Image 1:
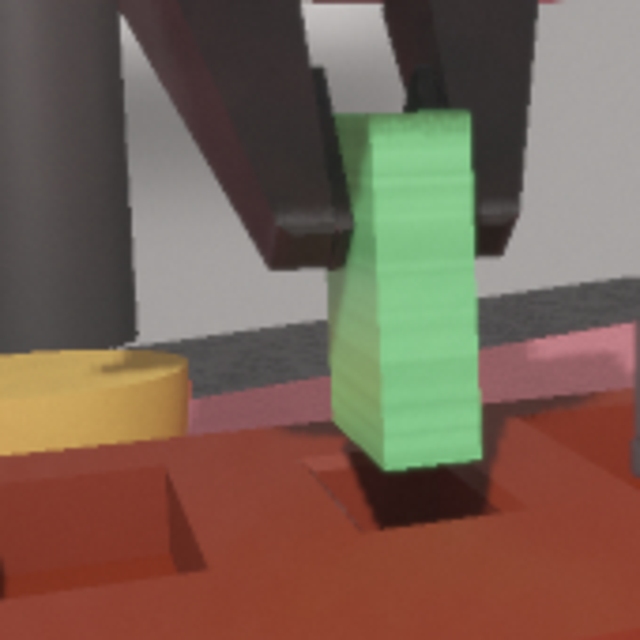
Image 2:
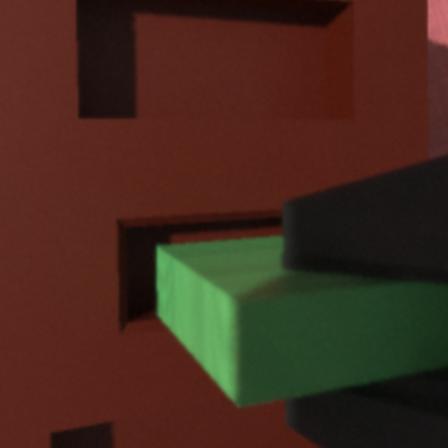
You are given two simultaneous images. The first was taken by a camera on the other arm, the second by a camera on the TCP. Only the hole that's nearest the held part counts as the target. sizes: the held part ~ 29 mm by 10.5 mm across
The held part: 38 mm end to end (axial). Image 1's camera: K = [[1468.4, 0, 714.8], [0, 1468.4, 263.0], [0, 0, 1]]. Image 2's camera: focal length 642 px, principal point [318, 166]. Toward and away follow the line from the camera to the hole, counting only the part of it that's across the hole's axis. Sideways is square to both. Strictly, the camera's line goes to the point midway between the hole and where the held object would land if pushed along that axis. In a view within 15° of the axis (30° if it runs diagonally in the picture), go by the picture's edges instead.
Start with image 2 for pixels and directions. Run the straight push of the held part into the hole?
Yes. It's lined up and straight, so guide it straight in.
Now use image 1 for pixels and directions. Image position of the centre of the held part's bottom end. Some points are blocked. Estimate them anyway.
[402, 439]
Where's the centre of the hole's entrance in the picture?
[406, 482]
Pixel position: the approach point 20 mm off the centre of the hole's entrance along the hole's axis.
[399, 312]
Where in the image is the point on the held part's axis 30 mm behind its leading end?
[392, 182]
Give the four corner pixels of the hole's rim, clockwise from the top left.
[313, 459], [434, 445], [513, 507], [372, 527]
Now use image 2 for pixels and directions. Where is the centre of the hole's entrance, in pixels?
[232, 266]
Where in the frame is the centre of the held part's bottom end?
[247, 271]
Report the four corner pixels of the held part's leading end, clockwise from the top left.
[156, 245], [327, 232], [328, 293], [157, 314]
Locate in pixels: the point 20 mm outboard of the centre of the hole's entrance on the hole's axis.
[277, 291]
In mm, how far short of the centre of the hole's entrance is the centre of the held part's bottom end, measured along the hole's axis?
4.9 mm
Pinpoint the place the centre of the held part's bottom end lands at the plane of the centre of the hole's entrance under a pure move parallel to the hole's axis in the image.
[238, 265]
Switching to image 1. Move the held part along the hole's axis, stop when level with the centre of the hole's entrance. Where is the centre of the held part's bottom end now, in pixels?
[404, 480]
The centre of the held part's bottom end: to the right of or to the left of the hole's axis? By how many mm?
left, 0.3 mm
